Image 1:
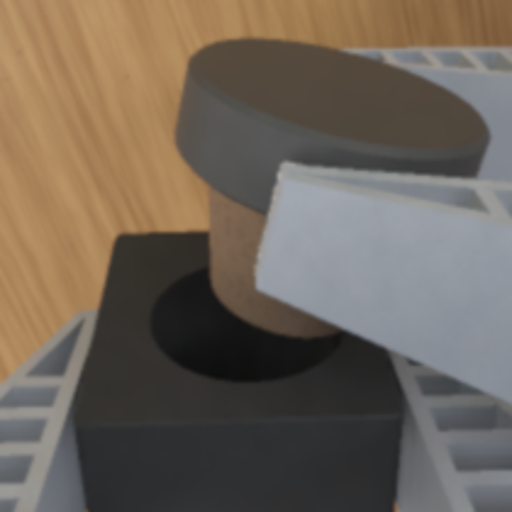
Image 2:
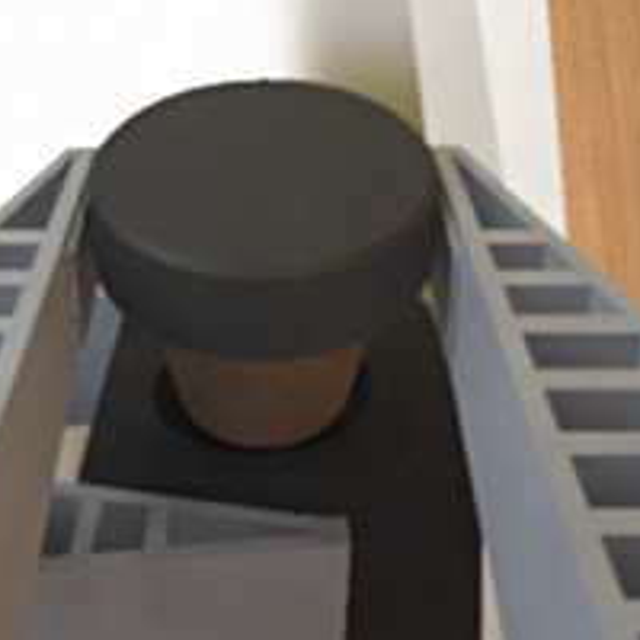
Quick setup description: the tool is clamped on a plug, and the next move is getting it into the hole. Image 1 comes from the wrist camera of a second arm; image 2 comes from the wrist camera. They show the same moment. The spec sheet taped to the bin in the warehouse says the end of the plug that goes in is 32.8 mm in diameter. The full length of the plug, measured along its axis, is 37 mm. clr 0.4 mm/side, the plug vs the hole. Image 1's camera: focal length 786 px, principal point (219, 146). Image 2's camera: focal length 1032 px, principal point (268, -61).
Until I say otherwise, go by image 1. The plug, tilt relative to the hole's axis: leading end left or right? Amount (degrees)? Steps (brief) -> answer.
Leading end at (283, 290)
30 mm back along its center line: (328, 127)
If it were straight, that would be at (283, 125)
The difference has a component of 45.2 px right
At about 6.59 px/mm, that's 45.2 / 6.59 = 6.9 mm
Its rear end leans asin(6.9 / 30) = 13° that way, so its leading end points left
So: Left, 13°

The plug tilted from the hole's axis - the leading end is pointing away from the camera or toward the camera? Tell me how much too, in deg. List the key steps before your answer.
If it were straight, the plug would be seen about 55° from end-on
It's seen about 58° from end-on
Its rear end leans 58 - 55 = 3° away from the camera, so its leading end points toward the camera
So: Toward, 3°

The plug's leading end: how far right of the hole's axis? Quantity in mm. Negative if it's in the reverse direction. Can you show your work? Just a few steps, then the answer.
Leading end at (283, 290), hole at (248, 314)
Gap along the axis ≈ 4.6 mm
Pushed straight in, it lands at (283, 313)
Its miss has a component of 35.3 px right
Scale that way ≈ 5.89 px/mm
Offset = 35.3 / 5.89 = 6.0 mm
So: 6.0
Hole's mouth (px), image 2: (263, 384)
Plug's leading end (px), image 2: (263, 377)
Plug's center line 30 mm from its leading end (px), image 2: (263, 201)
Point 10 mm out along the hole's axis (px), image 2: (261, 321)
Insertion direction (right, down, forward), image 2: [0.02, 0.99, 0.13]
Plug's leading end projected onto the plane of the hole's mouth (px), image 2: (264, 407)
